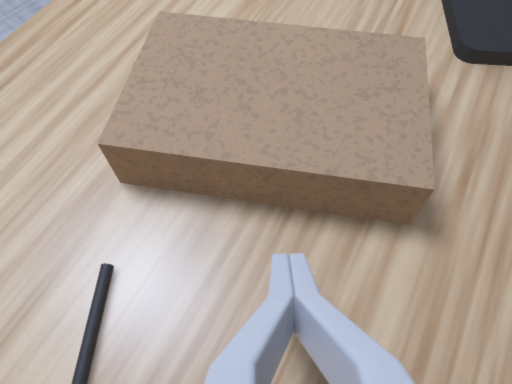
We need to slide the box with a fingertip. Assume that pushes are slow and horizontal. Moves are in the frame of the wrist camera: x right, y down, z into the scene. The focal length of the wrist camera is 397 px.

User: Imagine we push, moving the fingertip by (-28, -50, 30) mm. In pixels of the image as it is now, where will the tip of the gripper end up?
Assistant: (216, 138)

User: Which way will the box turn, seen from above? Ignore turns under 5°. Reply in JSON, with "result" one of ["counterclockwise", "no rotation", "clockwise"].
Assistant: {"result": "clockwise"}

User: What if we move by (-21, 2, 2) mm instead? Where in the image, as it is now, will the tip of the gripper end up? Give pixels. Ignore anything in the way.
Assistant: (226, 277)

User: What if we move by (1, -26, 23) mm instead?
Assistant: (285, 196)
